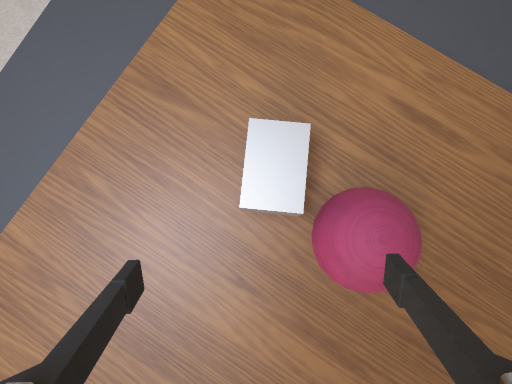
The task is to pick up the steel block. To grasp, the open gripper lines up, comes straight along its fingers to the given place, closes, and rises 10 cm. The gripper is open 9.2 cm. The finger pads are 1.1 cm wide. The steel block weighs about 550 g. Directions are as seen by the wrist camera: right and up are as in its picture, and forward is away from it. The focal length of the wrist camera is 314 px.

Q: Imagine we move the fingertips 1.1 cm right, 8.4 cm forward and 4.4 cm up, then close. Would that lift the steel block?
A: Yes.

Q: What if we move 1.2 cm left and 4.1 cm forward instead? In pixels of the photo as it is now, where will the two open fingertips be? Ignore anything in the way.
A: (147, 253) and (327, 249)

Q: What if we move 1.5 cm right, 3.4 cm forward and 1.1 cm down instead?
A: (197, 278) and (385, 274)

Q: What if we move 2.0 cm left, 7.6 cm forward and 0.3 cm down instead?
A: (154, 247) and (301, 243)

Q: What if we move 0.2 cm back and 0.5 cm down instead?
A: (140, 289) and (386, 284)

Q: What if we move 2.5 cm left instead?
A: (78, 274) and (319, 268)

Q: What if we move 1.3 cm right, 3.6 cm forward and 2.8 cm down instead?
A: (195, 311) and (381, 307)
